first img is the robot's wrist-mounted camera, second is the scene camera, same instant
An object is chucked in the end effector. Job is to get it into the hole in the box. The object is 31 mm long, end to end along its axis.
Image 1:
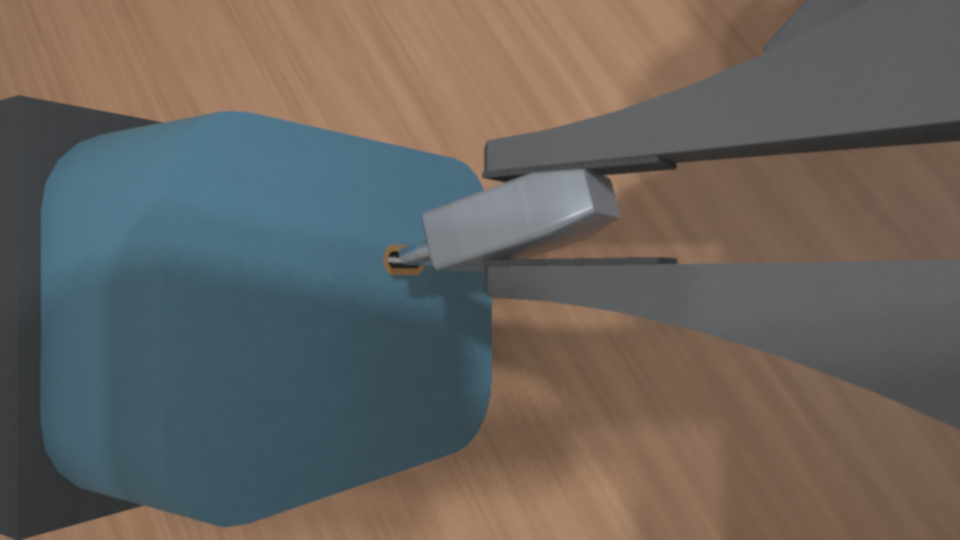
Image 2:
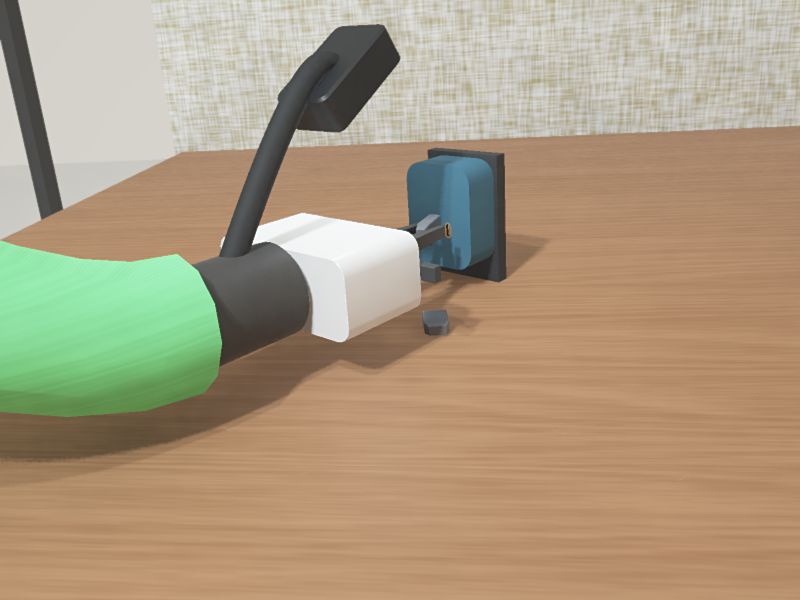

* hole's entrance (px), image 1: (404, 260)
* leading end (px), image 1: (414, 257)
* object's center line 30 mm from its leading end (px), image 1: (598, 195)
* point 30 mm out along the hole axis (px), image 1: (568, 256)
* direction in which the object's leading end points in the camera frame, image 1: [-0.84, 0.26, 0.47]
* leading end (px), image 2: (440, 221)
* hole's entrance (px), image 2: (448, 230)
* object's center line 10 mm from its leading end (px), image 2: (433, 226)
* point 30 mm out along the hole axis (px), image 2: (419, 241)
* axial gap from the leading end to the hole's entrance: 8.2 mm
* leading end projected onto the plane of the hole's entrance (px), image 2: (447, 218)
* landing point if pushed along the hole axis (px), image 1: (372, 258)
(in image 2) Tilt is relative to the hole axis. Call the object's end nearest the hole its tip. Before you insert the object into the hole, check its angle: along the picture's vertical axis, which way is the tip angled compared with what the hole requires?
Up
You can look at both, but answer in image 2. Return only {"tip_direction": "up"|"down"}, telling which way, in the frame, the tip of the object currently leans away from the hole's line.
{"tip_direction": "up"}
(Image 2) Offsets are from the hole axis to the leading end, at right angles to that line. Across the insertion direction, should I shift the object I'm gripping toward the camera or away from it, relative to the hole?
I should shift it away from the camera.
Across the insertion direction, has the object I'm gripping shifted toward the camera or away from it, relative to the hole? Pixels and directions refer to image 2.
It has shifted toward the camera.
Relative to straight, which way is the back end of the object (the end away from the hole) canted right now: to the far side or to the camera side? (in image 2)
Camera side
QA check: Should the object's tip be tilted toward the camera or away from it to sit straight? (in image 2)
The tip should be tilted 12.0° toward the camera.
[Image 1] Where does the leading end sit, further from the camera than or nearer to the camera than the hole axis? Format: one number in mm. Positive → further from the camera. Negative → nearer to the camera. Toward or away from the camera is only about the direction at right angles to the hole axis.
-7.9
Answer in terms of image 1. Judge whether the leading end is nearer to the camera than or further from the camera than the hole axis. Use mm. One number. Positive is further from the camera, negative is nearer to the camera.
-7.9
